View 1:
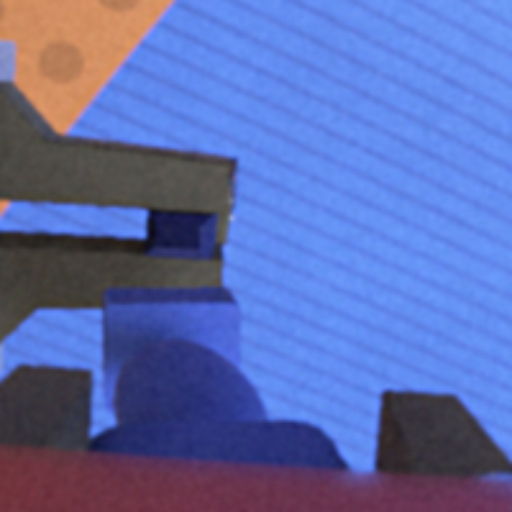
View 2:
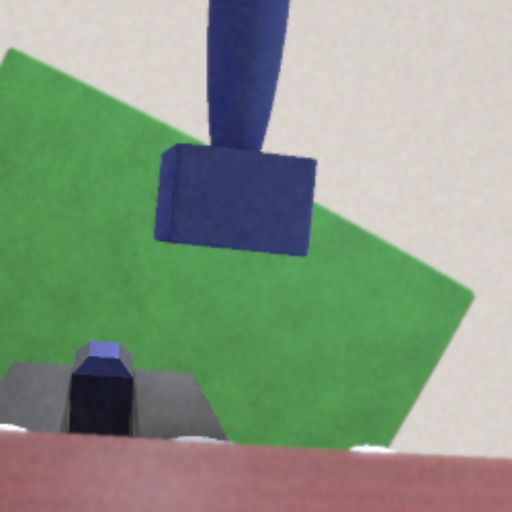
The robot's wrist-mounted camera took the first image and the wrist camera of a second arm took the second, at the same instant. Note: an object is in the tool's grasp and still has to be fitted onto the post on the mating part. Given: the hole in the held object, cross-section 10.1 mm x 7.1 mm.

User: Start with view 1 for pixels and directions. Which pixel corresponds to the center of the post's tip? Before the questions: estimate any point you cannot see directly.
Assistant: (177, 237)
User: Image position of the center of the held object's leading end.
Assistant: (167, 339)
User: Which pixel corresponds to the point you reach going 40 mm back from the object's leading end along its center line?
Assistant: (195, 430)
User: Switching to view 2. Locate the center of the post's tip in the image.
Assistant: (104, 349)
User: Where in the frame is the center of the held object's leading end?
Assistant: (225, 248)
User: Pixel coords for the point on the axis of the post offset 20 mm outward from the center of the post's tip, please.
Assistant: (116, 169)
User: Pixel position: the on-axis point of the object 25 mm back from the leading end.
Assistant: (246, 23)
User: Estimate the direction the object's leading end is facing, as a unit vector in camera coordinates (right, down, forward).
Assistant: [-0.10, 0.99, 0.13]
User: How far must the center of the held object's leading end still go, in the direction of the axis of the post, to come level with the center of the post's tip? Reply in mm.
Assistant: 12 mm
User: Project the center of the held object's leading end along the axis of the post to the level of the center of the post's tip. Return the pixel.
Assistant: (215, 356)
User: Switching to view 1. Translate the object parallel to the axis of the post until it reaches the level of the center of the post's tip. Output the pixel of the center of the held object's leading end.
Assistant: (172, 321)
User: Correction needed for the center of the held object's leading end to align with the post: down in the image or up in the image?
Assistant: Up
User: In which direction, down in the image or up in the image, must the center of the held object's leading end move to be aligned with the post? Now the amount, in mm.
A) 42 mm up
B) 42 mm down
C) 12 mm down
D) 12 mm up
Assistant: D
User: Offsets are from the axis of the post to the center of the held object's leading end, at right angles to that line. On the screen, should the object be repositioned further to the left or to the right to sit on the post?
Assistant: It should be repositioned further to the right.
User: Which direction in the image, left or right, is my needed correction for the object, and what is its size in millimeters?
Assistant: Right, 1 mm
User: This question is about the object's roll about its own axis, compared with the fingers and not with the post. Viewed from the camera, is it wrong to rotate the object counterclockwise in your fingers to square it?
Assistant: Yes
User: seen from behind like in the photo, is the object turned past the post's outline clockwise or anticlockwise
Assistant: anticlockwise
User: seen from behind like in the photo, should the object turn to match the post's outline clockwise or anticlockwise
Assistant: clockwise
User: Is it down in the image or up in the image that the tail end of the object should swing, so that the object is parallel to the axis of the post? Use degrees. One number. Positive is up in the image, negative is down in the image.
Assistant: 2
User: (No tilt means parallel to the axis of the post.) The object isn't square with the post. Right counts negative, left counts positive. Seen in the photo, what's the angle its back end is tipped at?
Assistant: -8°
